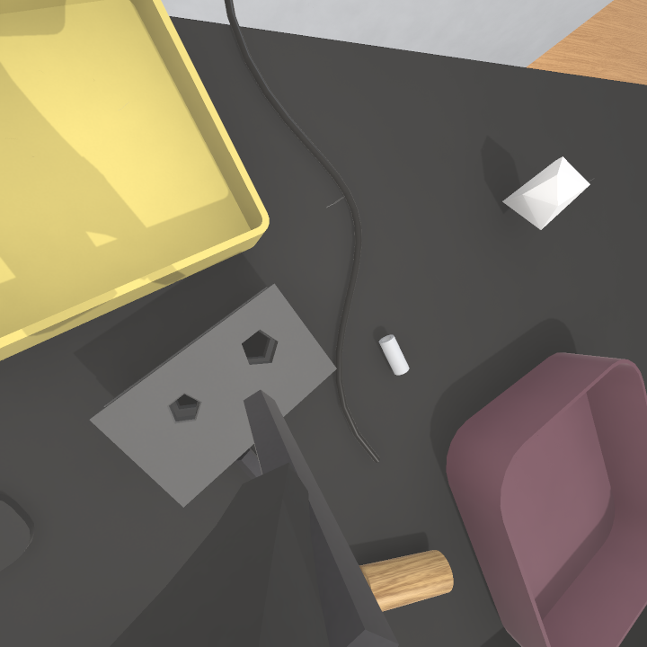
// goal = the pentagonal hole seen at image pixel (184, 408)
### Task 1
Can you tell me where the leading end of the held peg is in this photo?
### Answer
(258, 405)
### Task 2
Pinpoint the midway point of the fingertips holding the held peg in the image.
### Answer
(299, 518)
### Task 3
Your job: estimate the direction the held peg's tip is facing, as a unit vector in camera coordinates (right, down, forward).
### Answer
[-0.35, -0.16, 0.92]
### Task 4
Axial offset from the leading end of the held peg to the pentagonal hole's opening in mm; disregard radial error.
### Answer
32.3 mm
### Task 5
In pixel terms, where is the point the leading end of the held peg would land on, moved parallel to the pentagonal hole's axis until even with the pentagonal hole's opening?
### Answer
(243, 379)
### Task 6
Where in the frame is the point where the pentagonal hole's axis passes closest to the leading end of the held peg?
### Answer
(176, 448)
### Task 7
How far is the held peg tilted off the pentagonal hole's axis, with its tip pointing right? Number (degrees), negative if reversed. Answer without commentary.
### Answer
1
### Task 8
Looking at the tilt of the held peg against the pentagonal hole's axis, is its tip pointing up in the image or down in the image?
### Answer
Up
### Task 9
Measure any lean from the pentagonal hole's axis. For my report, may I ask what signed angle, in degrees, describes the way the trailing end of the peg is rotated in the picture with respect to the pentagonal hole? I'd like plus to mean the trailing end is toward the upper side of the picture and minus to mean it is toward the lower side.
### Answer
-7°
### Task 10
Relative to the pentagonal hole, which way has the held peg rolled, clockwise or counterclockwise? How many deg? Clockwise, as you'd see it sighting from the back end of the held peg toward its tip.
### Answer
Clockwise, 7°
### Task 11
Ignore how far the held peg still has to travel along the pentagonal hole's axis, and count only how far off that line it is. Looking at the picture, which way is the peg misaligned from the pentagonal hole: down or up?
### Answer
Up
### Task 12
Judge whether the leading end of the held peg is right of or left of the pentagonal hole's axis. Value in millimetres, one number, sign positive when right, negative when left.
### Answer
19.5
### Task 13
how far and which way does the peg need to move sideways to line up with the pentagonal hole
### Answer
19.5 mm left
